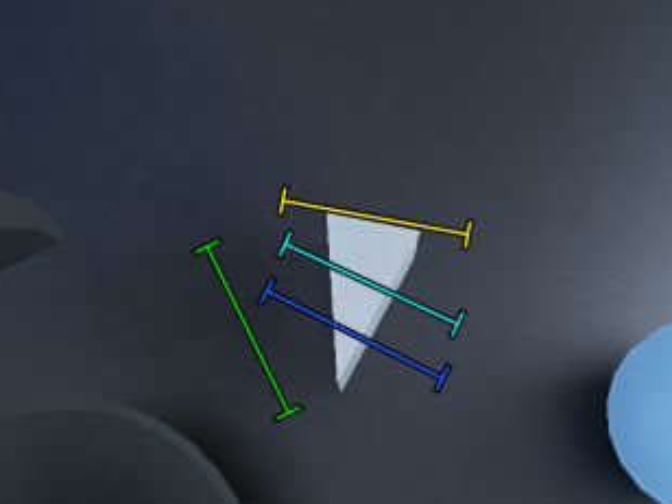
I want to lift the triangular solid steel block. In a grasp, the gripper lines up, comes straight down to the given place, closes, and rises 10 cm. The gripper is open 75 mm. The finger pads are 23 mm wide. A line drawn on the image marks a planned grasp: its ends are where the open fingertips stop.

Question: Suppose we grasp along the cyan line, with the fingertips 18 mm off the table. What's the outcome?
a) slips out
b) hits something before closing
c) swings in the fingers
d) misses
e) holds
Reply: e
